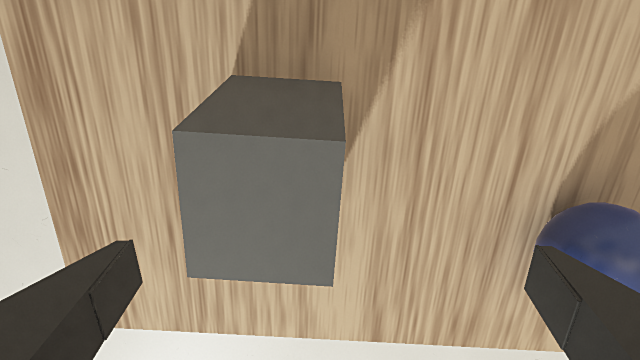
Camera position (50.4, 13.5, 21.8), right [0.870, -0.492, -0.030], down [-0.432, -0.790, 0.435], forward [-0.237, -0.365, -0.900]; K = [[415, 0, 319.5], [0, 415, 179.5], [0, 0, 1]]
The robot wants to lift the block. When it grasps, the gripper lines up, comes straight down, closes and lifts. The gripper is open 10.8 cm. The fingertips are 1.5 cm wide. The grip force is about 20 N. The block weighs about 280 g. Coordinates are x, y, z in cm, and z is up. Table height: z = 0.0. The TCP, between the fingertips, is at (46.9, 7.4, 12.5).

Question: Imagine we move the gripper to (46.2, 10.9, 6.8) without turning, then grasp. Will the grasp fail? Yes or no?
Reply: No

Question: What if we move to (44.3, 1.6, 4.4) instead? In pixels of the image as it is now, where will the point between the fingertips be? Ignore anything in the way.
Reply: (340, 268)

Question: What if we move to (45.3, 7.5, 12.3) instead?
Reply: (278, 277)
